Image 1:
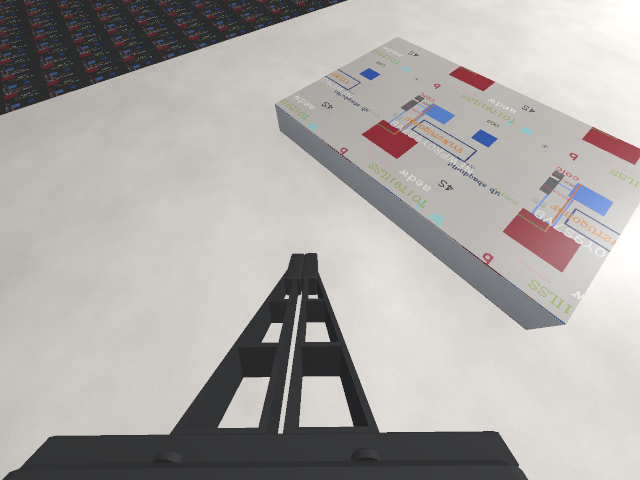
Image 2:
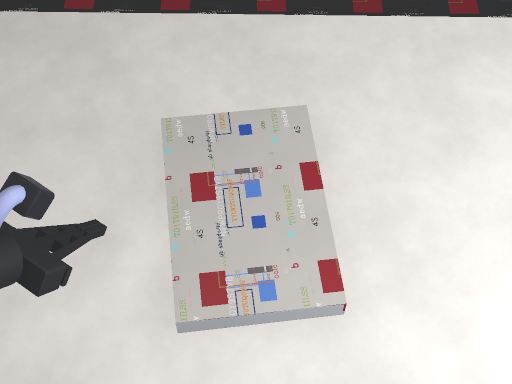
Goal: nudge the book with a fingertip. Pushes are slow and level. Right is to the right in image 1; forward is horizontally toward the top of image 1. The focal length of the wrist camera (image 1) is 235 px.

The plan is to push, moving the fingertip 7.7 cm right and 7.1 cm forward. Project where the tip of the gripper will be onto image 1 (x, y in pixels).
(413, 169)

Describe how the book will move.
It slides along with almost no turn.
